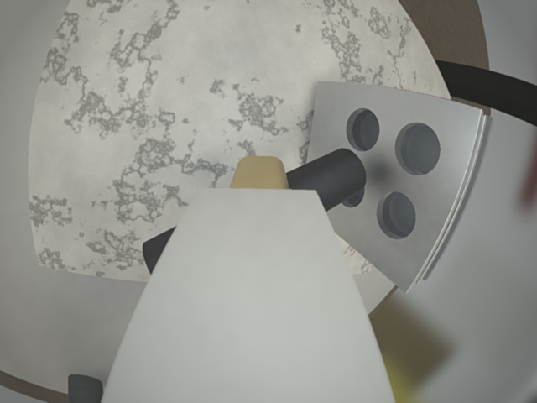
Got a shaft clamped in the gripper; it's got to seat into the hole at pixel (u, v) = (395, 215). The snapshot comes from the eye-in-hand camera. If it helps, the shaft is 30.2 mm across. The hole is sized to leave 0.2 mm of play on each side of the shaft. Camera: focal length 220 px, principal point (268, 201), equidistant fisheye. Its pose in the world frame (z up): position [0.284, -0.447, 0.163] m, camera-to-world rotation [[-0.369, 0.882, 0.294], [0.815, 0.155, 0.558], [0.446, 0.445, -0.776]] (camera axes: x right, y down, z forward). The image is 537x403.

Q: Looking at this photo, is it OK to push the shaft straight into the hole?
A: No. Swing the shaft's back end 17° up in the image and 10° towards the camera, pivoting on its leading end. Shift the shaft 33.5 mm down in the image and 18.7 mm towards the camera. Then push it straight in.
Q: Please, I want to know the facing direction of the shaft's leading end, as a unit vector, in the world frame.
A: [-0.62, 0.79, -0.02]
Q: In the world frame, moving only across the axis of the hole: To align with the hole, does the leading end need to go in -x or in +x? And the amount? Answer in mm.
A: 17.0 mm +x
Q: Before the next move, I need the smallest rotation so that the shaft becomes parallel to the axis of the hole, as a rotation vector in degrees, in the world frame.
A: [1, 0, -20]
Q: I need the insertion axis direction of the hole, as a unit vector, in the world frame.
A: [-0.31, 0.95, 0.00]
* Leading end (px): (348, 170)
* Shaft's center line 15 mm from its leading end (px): (331, 179)
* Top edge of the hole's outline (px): (391, 191)
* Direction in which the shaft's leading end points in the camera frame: [0.86, -0.43, 0.28]
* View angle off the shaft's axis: 52°
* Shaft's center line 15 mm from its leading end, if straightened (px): (331, 171)
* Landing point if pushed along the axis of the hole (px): (364, 169)
